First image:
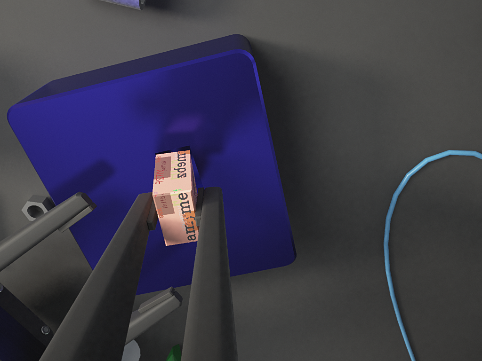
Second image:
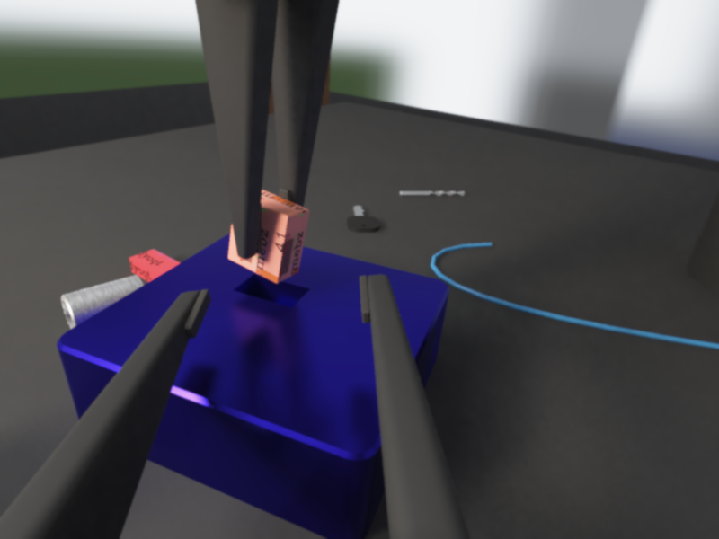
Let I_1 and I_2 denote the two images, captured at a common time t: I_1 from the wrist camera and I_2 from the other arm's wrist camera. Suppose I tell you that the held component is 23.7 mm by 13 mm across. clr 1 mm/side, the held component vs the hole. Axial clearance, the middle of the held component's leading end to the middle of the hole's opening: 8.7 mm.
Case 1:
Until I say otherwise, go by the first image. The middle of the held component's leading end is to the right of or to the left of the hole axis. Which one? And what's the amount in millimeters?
1 mm left
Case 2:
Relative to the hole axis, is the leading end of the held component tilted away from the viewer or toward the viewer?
Toward
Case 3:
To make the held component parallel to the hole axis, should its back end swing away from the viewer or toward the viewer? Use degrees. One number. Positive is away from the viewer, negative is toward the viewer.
-4
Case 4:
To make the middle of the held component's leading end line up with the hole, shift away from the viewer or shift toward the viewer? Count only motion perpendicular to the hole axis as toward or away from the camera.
Away
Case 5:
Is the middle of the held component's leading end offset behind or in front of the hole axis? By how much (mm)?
4 mm in front
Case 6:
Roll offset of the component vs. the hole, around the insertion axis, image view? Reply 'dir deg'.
cw 8
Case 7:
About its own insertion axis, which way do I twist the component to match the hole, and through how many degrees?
Counterclockwise, through 8 degrees.
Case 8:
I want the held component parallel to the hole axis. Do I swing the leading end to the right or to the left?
Right
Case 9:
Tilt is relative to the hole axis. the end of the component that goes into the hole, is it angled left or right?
left
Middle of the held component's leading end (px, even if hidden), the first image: (178, 176)
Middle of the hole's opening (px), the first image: (181, 175)
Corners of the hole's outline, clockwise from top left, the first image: (154, 153), (189, 145), (206, 196), (174, 203)
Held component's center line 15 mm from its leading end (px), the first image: (178, 199)
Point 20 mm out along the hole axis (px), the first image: (175, 200)
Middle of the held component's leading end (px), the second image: (263, 266)
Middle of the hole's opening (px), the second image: (272, 289)
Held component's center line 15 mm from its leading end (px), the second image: (268, 231)
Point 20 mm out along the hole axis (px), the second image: (271, 243)
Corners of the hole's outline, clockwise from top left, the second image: (232, 290), (254, 273), (310, 289), (292, 307)
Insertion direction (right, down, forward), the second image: [-0.07, 0.88, 0.48]
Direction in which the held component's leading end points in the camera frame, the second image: [-0.22, 0.87, 0.44]
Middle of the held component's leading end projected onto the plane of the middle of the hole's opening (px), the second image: (263, 286)
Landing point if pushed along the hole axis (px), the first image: (180, 166)
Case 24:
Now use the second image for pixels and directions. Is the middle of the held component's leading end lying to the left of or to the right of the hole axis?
Left
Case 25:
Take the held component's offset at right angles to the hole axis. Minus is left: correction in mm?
3 mm
